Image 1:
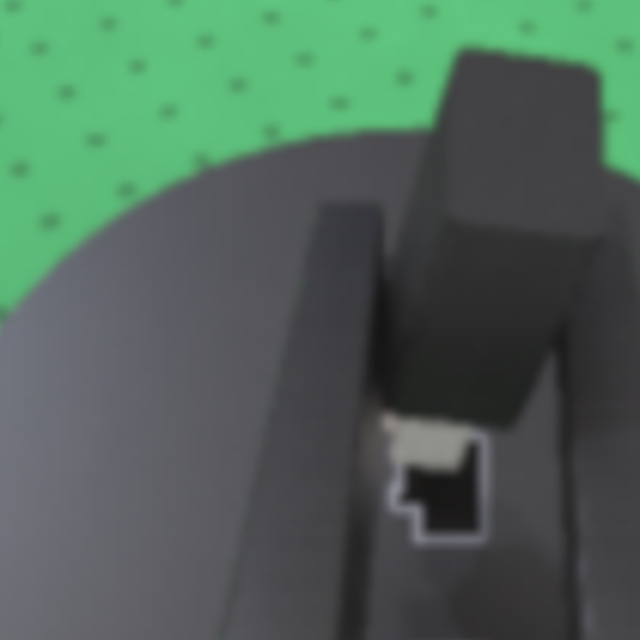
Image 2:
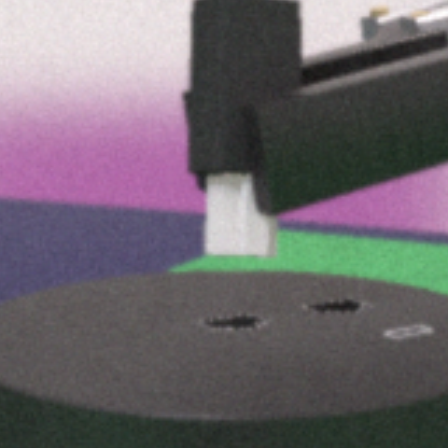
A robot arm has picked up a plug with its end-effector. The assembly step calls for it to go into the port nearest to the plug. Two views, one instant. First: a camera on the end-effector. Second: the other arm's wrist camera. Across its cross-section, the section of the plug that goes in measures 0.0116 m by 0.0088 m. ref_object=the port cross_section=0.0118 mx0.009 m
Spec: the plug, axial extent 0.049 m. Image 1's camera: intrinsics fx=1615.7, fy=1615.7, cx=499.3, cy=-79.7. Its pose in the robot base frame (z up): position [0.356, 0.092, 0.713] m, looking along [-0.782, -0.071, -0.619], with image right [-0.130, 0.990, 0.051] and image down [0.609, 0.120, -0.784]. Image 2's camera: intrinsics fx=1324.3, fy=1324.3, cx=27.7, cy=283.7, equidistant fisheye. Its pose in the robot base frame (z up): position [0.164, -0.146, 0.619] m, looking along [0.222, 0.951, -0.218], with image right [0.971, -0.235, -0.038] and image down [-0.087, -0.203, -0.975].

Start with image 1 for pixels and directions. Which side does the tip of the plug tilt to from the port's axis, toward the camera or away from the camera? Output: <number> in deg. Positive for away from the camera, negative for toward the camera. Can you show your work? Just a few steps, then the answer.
If it were straight, the plug would be seen about 35° from end-on
It's seen about 28° from end-on
Its upper end leans 35 - 28 = 7° toward the camera, so its tip points away from the camera
=> +7
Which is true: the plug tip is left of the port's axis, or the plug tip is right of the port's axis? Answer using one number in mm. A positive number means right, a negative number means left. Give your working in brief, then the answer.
Tip at (425, 412), port at (449, 486)
Gap along the axis ≈ 13.3 mm
Pushed straight in, it lands at (422, 485)
Its miss has a component of 27.3 px left
Scale that way ≈ 9.22 px/mm
Offset = 27.3 / 9.22 = 3.0 mm
=> -3.0
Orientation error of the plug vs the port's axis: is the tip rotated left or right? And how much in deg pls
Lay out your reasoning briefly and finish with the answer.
Tip at (425, 412)
30 mm back along its center line: (483, 258)
If it were straight, that would be at (432, 217)
The difference has a component of 52.4 px right
At about 10.98 px/mm, that's 52.4 / 10.98 = 4.8 mm
Its upper end leans asin(4.8 / 30) = 9° that way, so its tip points left
=> 9° left
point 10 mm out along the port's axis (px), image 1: (452, 432)
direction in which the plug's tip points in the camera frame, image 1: [-0.21, 0.68, 0.70]
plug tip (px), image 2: (241, 256)
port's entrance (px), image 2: (233, 322)
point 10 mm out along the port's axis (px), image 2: (233, 271)
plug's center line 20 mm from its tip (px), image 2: (243, 149)
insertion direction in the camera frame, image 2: [0.04, 0.98, 0.22]
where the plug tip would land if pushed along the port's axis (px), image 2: (241, 325)
